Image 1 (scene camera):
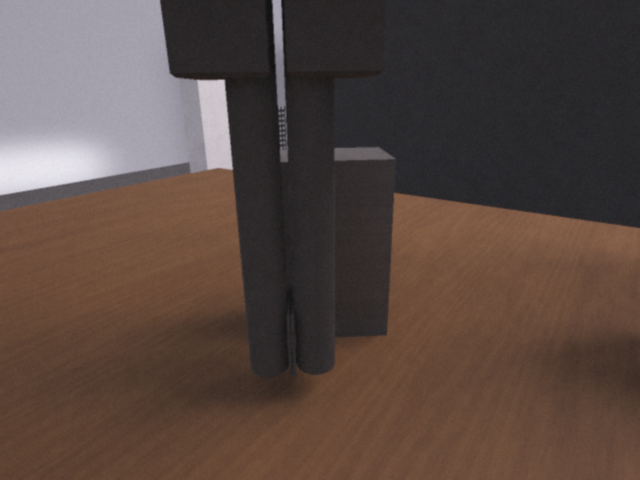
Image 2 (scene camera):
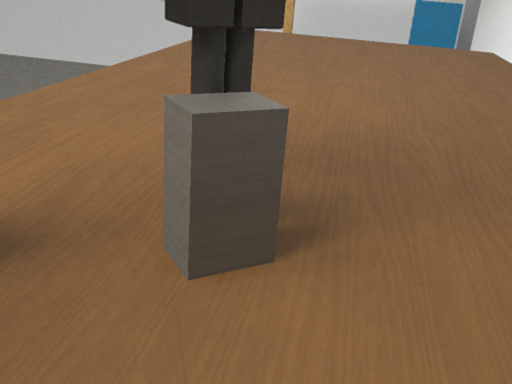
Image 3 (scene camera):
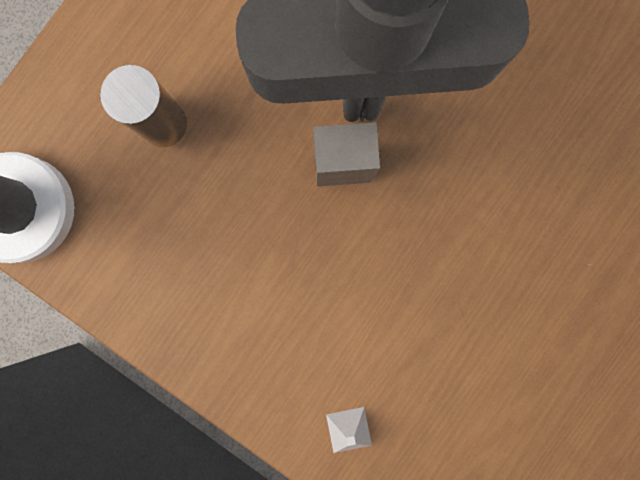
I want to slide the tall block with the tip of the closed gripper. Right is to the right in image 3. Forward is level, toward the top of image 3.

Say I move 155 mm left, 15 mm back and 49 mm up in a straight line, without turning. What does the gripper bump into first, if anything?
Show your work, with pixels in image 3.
Path of the gripper's tip: (360, 108) to (156, 111)
Height above the table: 11 mm to 60 mm
After 138 mm, a finger hits the steel cylinder at (159, 93).
Answer: The steel cylinder
